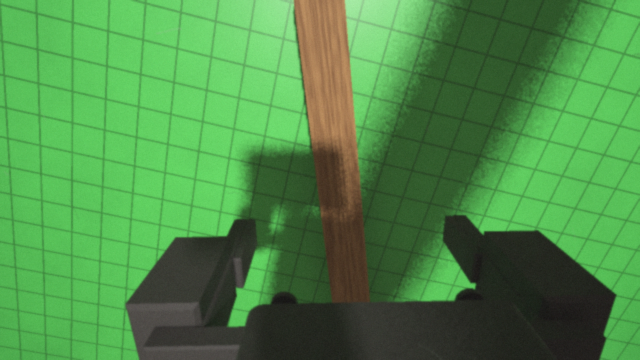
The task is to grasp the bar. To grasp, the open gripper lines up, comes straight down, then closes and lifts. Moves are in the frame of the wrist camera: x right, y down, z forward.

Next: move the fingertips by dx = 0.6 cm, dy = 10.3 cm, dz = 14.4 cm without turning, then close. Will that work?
Yes
